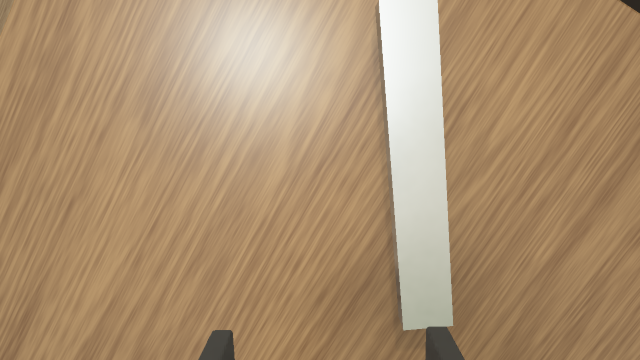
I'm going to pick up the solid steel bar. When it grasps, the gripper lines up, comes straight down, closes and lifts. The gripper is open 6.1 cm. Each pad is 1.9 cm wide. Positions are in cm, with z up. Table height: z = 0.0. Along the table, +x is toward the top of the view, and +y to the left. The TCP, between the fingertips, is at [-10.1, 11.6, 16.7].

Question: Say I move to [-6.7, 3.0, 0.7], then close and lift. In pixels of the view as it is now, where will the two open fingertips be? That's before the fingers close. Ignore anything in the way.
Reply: [405, 171] and [493, 169]

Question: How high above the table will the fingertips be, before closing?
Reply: 0.7 cm

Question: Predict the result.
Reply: A finger hits the solid steel bar on the way in.

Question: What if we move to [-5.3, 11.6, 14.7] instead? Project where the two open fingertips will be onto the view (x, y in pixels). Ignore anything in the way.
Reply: [242, 199] and [417, 195]

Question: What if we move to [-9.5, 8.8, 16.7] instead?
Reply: [322, 345] and [514, 342]

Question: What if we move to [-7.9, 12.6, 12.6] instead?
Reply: [229, 249] and [377, 246]

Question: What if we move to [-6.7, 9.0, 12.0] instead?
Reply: [317, 218] and [462, 215]

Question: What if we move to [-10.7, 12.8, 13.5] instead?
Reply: [223, 322] and [374, 319]

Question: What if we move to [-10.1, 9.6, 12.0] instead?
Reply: [304, 291] and [444, 289]

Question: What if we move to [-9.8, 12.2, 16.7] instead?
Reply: [215, 353] and [406, 350]
